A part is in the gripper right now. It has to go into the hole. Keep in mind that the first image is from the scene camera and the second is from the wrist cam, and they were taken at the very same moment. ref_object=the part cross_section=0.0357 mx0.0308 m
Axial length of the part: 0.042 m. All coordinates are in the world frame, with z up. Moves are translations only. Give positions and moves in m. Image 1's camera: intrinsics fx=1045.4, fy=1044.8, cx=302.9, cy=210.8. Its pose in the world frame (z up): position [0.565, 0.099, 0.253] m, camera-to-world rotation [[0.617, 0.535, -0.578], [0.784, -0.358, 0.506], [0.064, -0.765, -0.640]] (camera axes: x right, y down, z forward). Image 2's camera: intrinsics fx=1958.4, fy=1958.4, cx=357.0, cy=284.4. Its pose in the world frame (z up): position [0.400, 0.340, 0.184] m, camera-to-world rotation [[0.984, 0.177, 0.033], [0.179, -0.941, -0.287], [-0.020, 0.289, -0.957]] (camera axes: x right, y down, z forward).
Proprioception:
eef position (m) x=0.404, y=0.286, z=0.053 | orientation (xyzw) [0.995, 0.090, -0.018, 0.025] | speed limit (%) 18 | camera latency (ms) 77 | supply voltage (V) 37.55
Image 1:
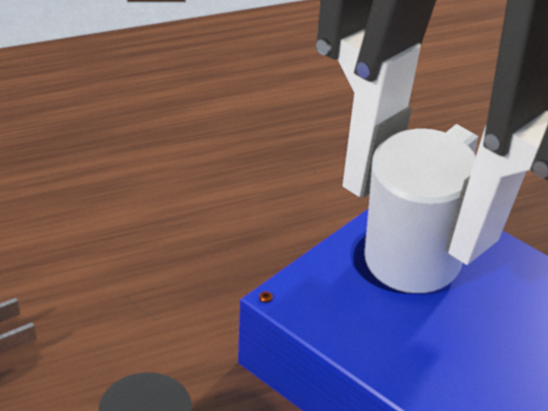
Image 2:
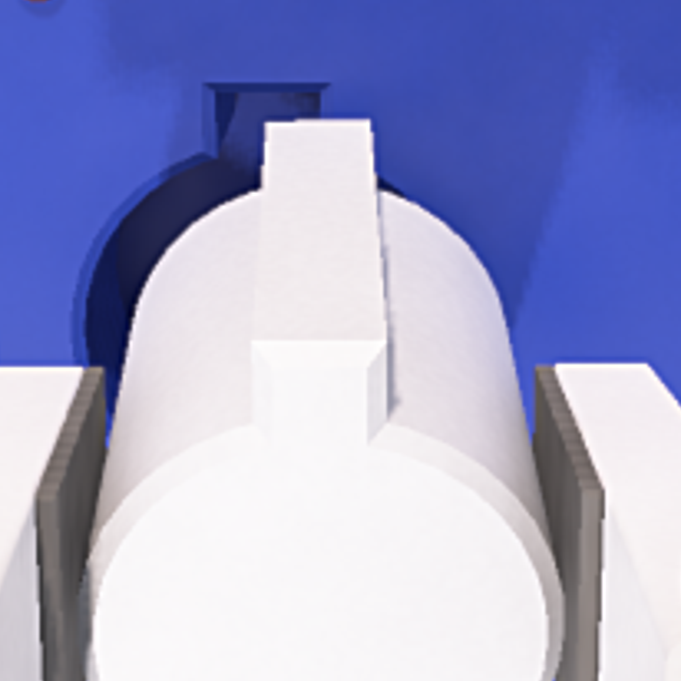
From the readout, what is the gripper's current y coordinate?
0.286
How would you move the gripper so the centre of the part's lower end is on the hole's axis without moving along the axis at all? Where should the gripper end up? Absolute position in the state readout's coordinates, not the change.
x=0.400, y=0.285, z=0.053
